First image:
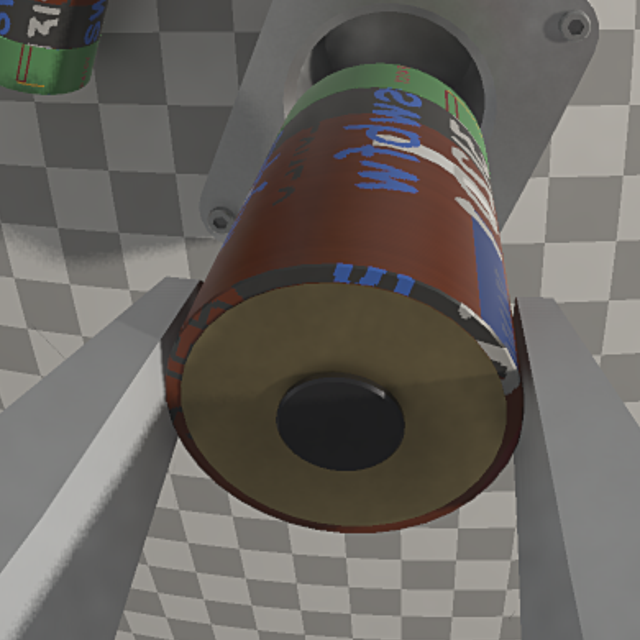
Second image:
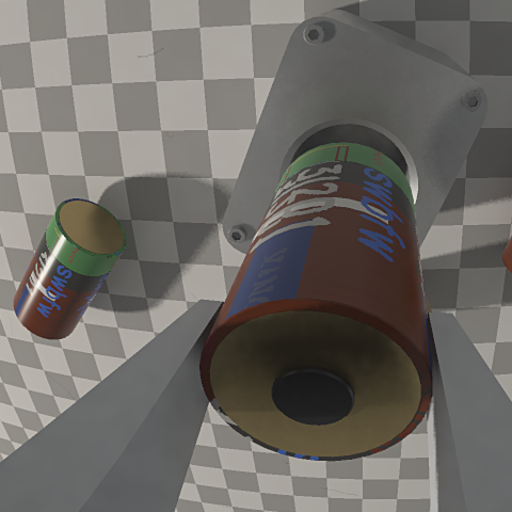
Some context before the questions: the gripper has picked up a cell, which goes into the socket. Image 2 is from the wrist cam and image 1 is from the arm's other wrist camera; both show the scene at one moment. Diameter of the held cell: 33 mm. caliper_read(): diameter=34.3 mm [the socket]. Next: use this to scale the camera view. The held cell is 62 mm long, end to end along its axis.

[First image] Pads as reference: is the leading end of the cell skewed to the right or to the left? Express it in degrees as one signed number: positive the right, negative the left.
0
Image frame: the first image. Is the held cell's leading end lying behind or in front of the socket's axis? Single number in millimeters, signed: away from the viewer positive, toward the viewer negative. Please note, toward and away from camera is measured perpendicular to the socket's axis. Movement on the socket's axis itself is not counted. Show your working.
The first image: leading end at [381, 163], socket at [389, 107]
The second image: leading end at [344, 207], socket at [348, 186]
Let g be the gap along the axis, d the offset away from the first image's camera, and s the offset to the right in the first image
s ≈ 0.1 mm
In the first image it looks 8.9 mm out along the axis: 0.37 g + 0.93 d = 8.9
In the second image it looks 5.1 mm out along the axis: 0.36 g - 0.93 d - 0.01 s = 5.1
Solving: g = 19.2 mm, d = 1.9 mm
Answer: 1.9
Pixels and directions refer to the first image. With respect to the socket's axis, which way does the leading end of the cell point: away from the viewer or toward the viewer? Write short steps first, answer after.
If it were straight, the cell would be seen about 25° from end-on
It's seen about 23° from end-on
Its back end leans 25 - 23 = 2° toward the viewer, so its leading end points away from the viewer
Answer: Away
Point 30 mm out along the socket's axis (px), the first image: [377, 182]
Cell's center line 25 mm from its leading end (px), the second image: [335, 262]
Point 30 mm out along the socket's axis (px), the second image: [340, 234]
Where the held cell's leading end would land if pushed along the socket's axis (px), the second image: [348, 179]
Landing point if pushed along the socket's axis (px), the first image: [388, 117]
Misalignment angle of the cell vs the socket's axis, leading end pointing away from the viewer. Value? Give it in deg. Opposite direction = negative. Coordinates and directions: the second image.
-2
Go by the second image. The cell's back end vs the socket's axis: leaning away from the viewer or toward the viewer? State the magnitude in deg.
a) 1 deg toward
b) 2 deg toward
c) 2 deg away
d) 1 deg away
c
